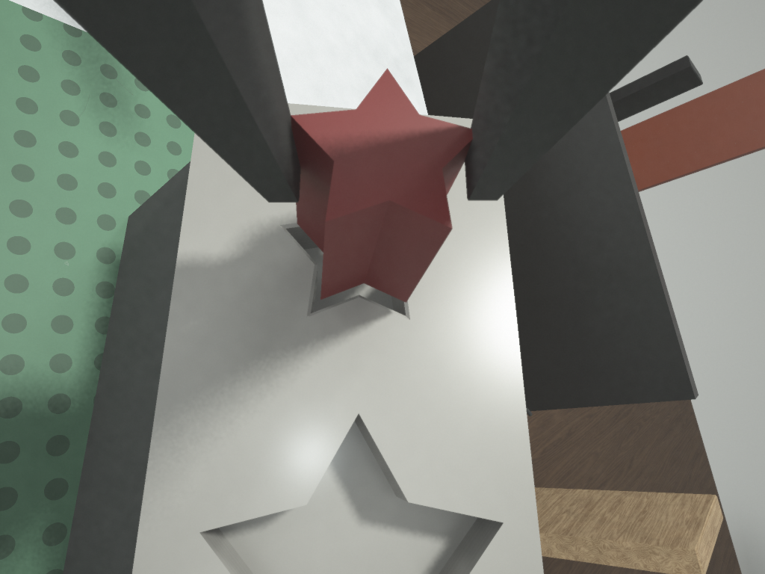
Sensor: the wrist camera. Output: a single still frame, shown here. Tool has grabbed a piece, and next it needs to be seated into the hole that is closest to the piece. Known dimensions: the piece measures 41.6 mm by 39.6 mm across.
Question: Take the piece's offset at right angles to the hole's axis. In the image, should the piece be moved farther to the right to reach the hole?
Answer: No
